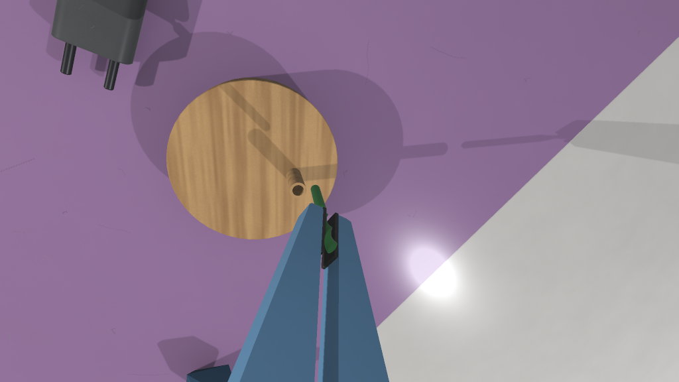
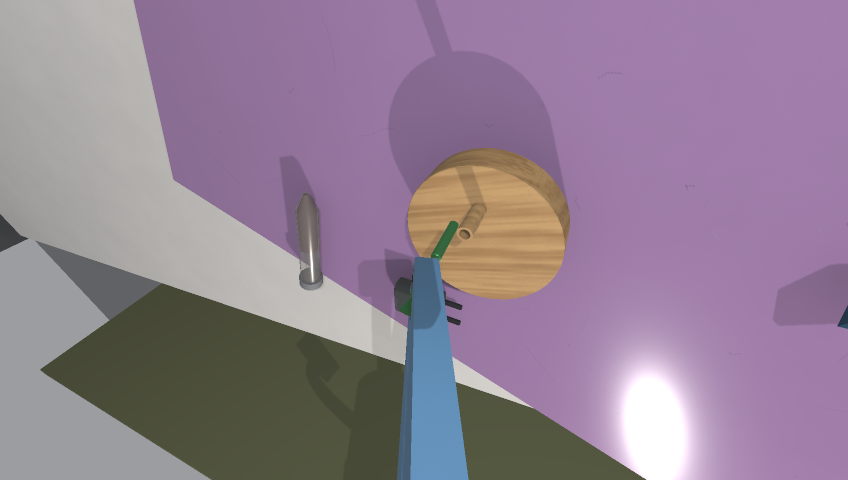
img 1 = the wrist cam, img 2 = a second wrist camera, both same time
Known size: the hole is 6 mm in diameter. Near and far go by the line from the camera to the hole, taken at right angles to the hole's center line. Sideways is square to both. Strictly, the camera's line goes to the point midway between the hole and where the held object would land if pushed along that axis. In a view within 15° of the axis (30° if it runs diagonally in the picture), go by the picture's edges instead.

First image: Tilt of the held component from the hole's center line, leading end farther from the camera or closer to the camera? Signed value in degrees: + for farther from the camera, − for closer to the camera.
0
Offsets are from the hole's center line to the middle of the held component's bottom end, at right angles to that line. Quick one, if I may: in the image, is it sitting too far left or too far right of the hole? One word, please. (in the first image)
right
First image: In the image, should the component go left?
Yes
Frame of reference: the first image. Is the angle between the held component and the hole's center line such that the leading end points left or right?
right
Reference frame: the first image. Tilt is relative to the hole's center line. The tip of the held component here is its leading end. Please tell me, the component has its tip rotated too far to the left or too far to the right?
Too far to the right.
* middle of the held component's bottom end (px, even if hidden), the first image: (315, 188)
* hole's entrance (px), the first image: (298, 190)
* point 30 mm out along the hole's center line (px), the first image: (305, 215)
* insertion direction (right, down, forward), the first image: [-0.22, -0.36, 0.91]
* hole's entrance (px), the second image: (464, 234)
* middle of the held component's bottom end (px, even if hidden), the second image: (454, 224)
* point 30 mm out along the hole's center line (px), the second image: (442, 272)
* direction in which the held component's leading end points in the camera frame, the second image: [0.38, -0.61, 0.69]
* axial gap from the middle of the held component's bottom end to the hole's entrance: 3.3 mm
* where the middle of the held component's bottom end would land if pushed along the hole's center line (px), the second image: (456, 220)
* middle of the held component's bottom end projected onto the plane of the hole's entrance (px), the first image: (314, 186)
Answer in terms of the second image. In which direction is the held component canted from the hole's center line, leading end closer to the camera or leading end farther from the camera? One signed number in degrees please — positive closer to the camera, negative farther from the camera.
+1
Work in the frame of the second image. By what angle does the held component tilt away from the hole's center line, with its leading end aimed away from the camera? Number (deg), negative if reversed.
-1
